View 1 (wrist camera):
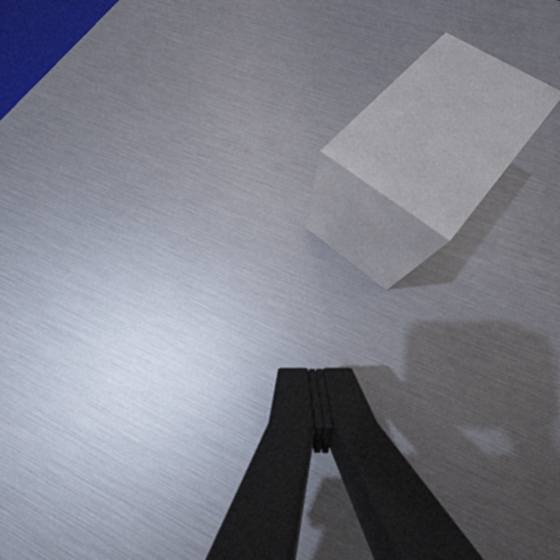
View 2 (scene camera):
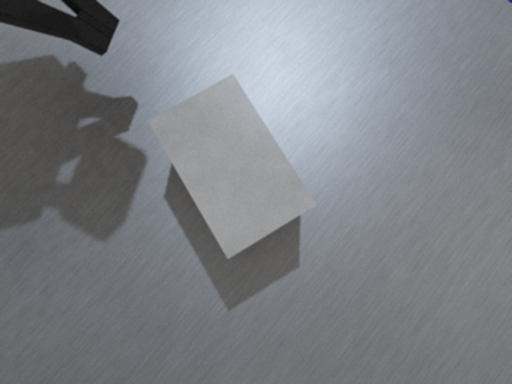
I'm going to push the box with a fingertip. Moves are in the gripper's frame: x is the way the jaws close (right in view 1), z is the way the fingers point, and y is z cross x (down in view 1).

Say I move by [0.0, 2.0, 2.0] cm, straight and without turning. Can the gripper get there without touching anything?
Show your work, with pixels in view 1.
Path of the gripper's tip: [314, 380] to [306, 378]
Height above the table: 4.8 cm to 1.9 cm
Nothing is in the way.
Answer: Yes

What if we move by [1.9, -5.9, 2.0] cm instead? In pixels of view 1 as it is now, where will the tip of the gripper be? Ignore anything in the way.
[391, 158]

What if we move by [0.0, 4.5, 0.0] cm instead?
[307, 471]
